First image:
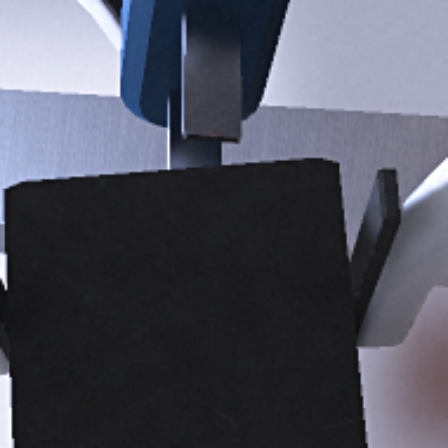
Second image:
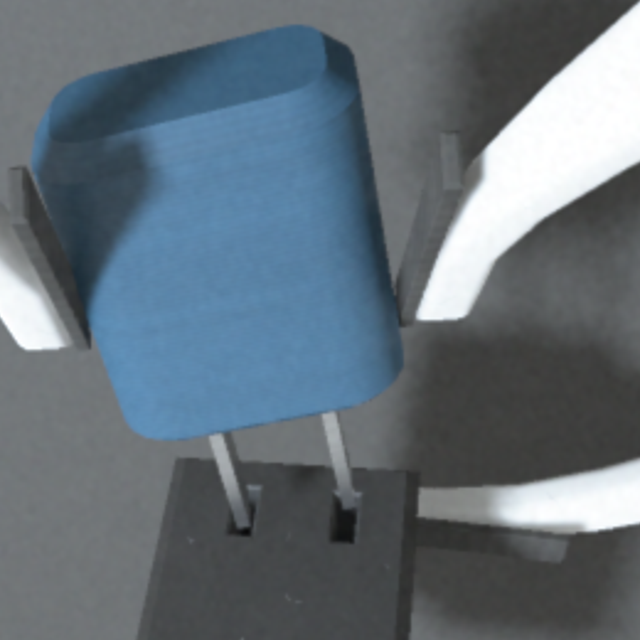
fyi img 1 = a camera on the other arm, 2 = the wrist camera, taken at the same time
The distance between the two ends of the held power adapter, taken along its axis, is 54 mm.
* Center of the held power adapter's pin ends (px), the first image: [202, 177]
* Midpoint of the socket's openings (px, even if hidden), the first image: [234, 226]
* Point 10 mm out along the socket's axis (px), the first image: [228, 145]
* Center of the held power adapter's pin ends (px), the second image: [295, 501]
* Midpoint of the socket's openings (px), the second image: [294, 513]
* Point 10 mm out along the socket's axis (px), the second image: [292, 459]
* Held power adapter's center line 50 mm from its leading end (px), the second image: [194, 122]
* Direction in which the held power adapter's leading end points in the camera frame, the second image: [0.25, 0.67, 0.70]
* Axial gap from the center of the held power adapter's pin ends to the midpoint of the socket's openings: 6.0 mm
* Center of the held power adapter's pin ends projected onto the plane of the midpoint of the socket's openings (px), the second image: [296, 533]
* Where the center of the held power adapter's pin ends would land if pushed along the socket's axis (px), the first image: [206, 226]
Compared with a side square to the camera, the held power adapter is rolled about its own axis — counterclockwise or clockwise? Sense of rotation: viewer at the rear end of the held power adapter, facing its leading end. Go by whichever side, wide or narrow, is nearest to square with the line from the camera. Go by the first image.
Counterclockwise
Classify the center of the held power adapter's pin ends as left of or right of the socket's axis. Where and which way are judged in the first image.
Left
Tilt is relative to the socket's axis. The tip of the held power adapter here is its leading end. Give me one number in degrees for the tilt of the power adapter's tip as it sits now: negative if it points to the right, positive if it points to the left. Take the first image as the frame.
+3°
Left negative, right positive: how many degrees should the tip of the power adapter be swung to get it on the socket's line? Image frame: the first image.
3°
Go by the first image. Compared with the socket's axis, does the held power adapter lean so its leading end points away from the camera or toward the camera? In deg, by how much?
Toward, 10°
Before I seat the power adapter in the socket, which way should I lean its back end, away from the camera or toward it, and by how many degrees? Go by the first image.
Toward the camera, by 10 degrees.
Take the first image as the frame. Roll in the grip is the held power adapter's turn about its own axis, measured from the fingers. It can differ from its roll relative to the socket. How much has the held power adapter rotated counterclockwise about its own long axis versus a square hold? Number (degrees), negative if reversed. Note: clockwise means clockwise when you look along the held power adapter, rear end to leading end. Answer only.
0
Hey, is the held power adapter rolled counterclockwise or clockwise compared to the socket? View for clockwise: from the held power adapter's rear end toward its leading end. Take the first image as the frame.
Counterclockwise
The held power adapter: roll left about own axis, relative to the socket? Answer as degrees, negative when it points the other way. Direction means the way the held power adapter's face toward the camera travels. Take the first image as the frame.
-10
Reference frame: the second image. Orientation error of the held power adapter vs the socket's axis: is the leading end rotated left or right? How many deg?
Right, 10°
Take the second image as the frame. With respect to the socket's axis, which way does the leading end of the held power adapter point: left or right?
Right
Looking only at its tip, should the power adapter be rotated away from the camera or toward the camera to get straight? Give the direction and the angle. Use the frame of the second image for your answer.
Away from the camera, 5°
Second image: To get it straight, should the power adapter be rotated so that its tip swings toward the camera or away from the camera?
Away from the camera
